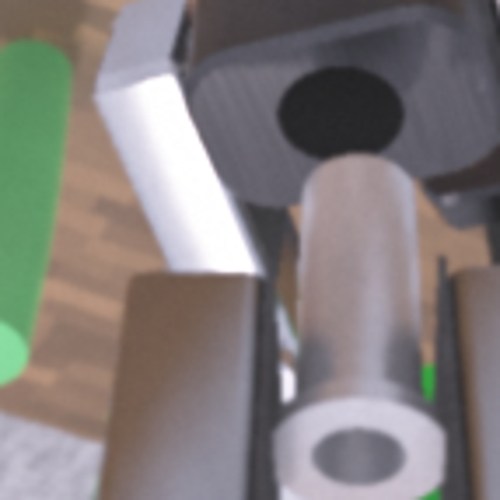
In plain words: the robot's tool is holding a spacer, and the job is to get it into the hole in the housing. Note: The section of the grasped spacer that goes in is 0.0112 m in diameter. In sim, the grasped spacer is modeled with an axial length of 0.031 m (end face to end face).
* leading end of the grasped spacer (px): (359, 197)
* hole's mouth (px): (340, 115)
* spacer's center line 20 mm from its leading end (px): (359, 354)
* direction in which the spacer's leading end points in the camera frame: [0.02, -0.61, 0.79]
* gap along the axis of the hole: 13.3 mm
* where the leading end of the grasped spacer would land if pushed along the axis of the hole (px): (358, 110)
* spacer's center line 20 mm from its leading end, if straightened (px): (360, 354)
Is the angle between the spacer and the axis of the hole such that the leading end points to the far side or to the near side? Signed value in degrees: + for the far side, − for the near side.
0
